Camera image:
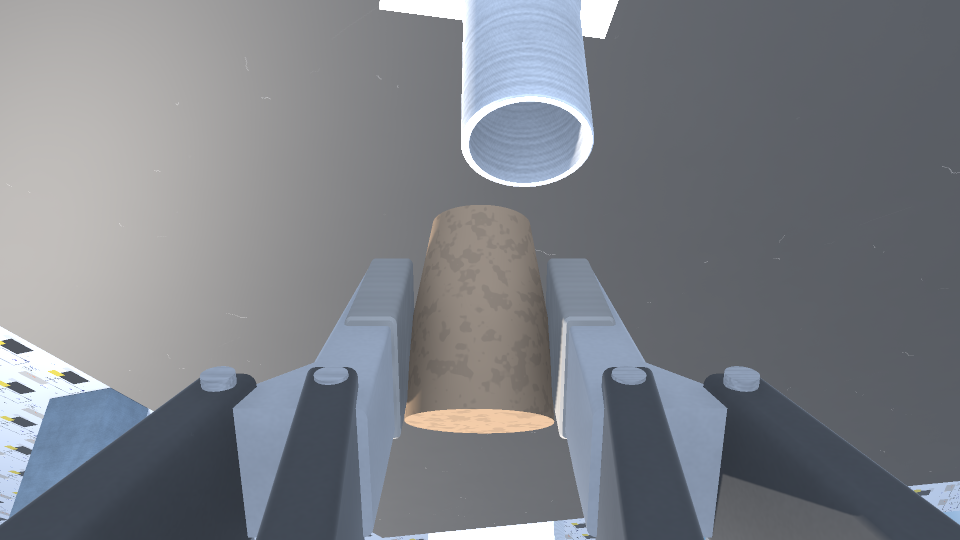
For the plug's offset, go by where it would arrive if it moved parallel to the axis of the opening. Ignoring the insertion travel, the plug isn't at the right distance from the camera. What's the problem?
It's too close to the camera.

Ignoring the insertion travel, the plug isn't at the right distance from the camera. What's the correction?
Move it farther from the camera.

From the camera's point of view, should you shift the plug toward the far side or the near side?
The far side

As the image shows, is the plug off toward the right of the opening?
No

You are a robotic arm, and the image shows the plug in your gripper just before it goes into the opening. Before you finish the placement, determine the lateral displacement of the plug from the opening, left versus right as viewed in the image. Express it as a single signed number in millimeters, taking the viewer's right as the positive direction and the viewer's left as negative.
-10.7 mm

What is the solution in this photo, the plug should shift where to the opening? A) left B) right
B

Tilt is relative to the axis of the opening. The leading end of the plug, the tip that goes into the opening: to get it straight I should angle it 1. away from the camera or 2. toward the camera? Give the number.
1
